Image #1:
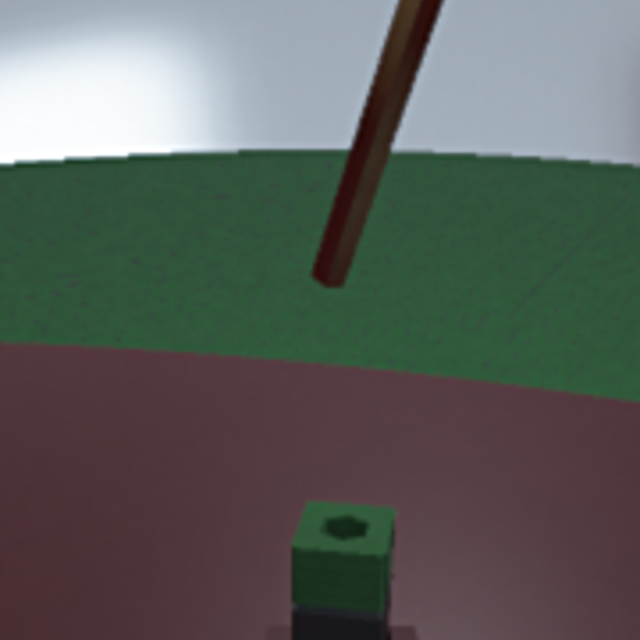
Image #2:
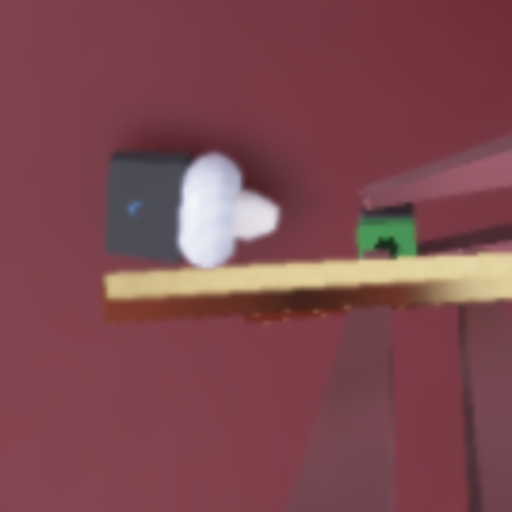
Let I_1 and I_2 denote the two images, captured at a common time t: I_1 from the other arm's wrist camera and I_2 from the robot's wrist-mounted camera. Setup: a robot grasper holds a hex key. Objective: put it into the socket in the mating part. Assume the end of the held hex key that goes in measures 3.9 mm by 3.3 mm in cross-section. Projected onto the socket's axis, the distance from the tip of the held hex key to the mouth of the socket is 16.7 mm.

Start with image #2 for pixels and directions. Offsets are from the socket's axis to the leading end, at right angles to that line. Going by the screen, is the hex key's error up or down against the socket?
The error is down on the screen.
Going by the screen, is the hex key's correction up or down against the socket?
The correction is up on the screen.
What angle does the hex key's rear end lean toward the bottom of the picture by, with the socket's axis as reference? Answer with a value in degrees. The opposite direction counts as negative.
-16
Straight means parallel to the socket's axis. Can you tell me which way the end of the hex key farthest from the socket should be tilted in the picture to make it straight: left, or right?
Left
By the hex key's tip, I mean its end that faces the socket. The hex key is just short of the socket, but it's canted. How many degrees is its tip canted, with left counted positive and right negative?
+19°
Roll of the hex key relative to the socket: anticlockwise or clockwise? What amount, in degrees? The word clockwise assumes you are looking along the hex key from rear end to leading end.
Unclear from this view: probably between 7 degrees clockwise and 28 degrees anticlockwise. A closer look or another angle would help.
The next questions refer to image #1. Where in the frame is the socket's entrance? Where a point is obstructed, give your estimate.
(345, 527)
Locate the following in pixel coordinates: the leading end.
(328, 277)
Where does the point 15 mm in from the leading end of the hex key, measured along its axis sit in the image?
(369, 151)
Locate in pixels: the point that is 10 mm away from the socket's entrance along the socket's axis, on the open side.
(348, 421)
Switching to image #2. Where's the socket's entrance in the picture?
(386, 250)
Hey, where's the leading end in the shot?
(252, 311)
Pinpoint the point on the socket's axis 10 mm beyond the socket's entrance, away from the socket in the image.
(386, 265)
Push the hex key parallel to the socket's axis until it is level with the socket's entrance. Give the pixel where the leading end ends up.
(264, 282)
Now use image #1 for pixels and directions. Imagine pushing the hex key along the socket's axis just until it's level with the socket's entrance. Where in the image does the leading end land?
(325, 434)
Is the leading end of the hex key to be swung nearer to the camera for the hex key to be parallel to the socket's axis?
Yes
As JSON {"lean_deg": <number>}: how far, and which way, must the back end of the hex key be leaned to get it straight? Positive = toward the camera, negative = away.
{"lean_deg": -22}
